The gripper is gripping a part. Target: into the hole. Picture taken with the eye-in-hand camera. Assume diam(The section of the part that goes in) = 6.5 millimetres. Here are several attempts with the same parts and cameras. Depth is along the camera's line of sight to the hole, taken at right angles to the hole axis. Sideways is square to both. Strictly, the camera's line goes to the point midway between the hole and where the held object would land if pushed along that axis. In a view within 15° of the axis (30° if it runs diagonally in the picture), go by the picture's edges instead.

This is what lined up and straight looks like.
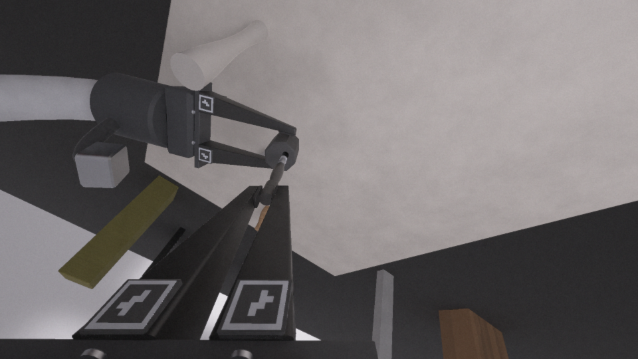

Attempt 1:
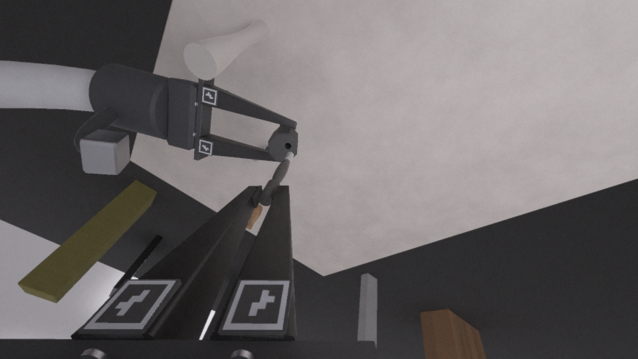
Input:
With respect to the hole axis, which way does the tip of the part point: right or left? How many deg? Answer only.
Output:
Right, 9°
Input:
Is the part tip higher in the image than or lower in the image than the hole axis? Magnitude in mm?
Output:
Lower, 1 mm
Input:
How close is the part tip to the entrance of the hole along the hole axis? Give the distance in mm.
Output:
Can't tell exactly when looking along the axis: about 15 to 40 mm. A side view would help.

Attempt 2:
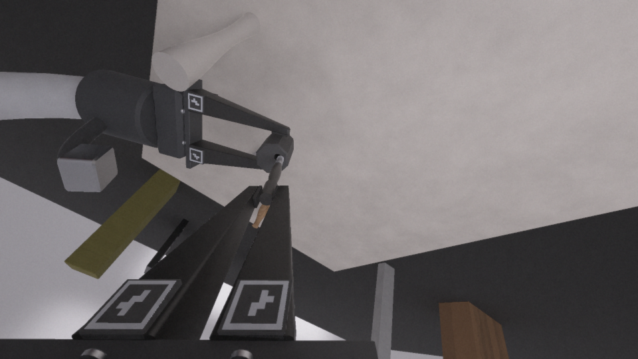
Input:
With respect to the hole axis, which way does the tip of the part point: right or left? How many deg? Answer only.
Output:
Left, 2°
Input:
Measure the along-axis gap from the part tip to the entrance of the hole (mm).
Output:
2 mm

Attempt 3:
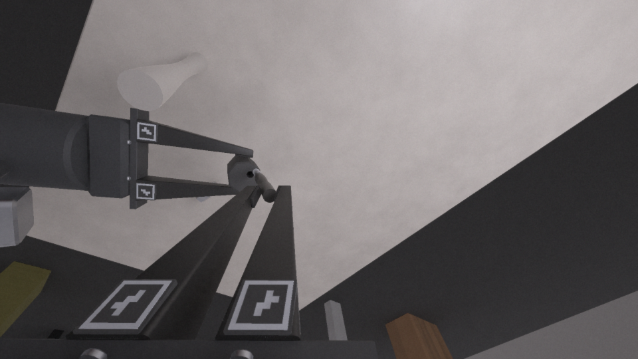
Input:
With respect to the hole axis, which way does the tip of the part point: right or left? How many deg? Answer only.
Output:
0°
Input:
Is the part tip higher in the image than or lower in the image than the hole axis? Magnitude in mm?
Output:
Higher, 4 mm
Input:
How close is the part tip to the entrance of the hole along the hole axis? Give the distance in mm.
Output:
Can't tell exactly when looking along the axis: about 0 to 19 mm. A side view would help.

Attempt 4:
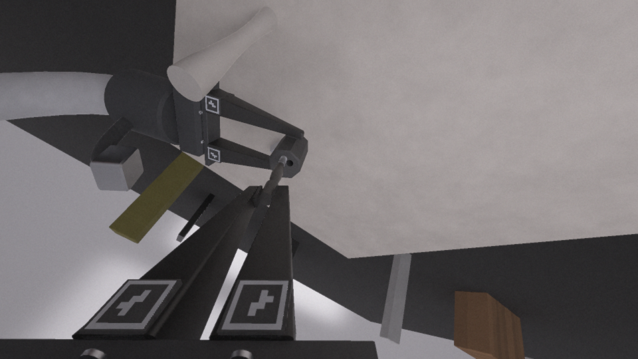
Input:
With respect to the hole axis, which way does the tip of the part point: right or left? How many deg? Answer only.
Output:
Left, 2°
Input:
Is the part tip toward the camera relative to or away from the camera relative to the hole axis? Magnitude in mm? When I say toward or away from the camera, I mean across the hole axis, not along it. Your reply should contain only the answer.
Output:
Toward, 2 mm
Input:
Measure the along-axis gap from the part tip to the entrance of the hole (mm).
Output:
1 mm
